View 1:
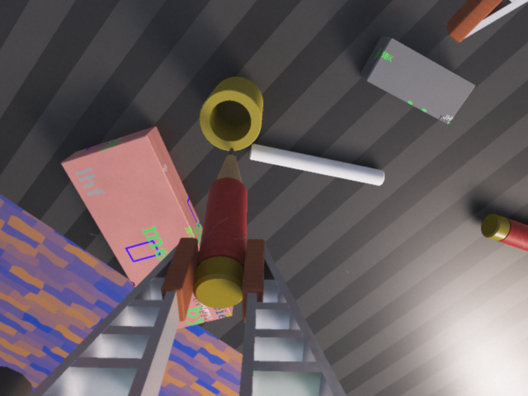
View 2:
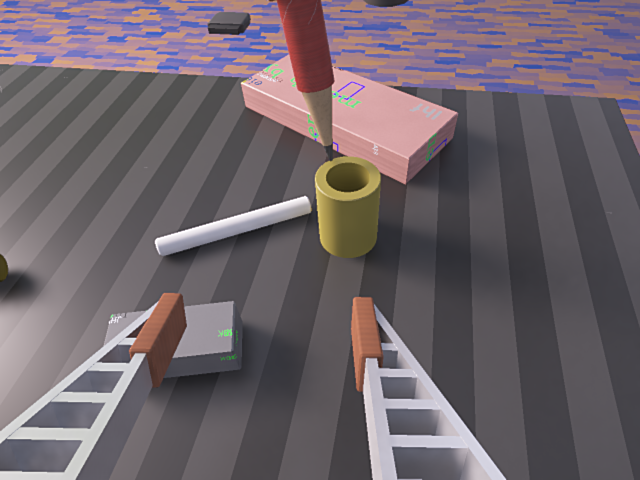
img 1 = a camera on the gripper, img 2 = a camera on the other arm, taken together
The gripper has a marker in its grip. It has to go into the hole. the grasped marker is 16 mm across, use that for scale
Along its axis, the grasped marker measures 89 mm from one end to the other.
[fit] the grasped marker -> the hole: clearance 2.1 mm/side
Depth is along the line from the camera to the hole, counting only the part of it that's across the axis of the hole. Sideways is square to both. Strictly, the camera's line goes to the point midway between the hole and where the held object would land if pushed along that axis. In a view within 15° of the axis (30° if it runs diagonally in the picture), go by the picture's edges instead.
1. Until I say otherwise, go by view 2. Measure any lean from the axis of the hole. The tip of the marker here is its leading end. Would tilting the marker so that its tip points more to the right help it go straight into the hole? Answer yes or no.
no
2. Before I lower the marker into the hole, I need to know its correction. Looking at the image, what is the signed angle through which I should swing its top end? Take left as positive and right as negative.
-8°
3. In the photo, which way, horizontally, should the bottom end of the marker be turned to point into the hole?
Left
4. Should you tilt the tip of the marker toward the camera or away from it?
away
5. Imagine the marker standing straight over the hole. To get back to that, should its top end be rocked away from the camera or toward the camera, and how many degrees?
Toward the camera, 8 degrees.
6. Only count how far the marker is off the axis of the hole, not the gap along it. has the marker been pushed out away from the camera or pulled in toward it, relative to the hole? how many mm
pushed out away from the camera, 11.7 mm
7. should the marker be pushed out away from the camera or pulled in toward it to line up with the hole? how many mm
pulled in toward the camera, 11.7 mm
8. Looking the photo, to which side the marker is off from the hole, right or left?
Left
